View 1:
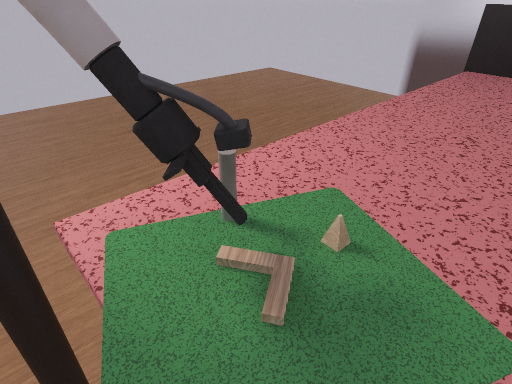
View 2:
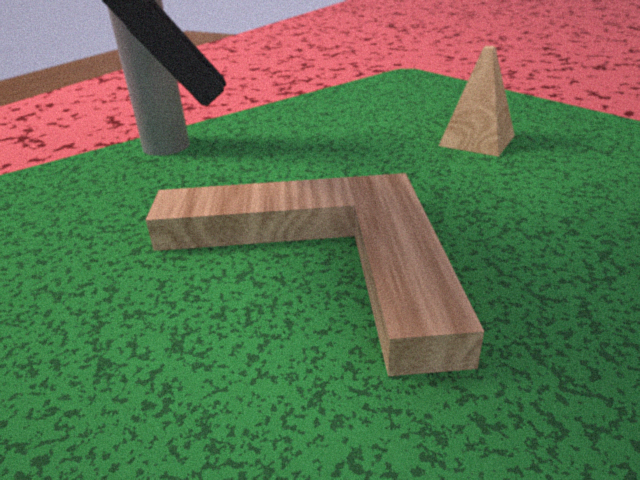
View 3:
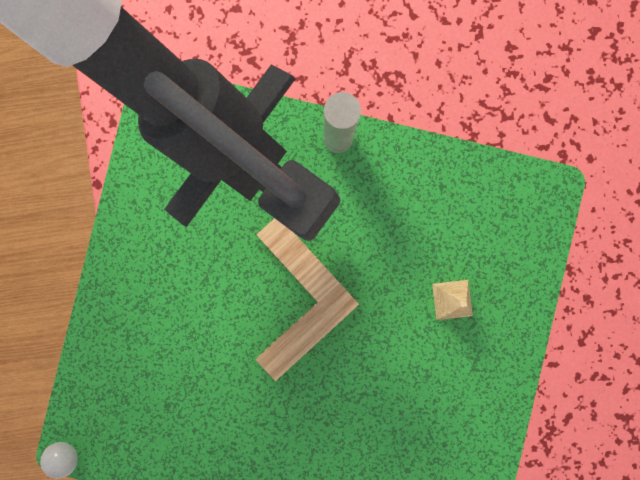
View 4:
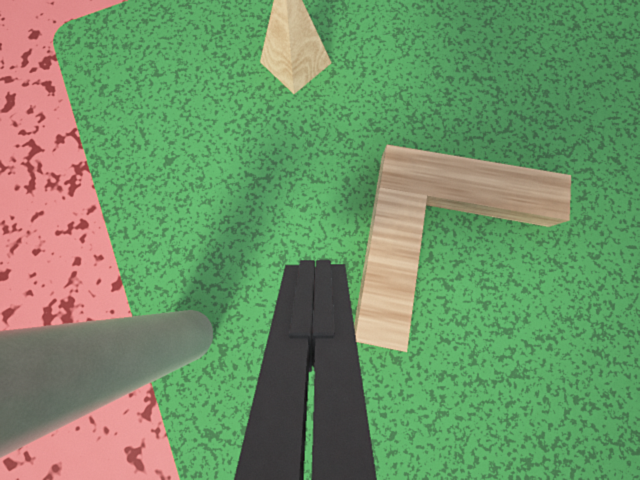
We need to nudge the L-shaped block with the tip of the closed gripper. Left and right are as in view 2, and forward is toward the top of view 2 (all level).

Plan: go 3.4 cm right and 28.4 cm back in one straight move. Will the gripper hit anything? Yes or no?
No
